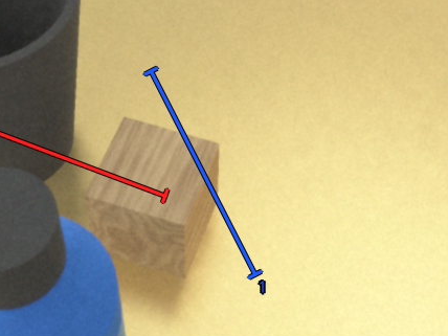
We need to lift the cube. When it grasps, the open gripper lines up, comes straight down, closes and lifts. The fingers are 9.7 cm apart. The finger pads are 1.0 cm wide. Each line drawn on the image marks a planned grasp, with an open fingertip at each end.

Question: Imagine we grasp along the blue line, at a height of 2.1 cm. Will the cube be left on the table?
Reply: Yes.
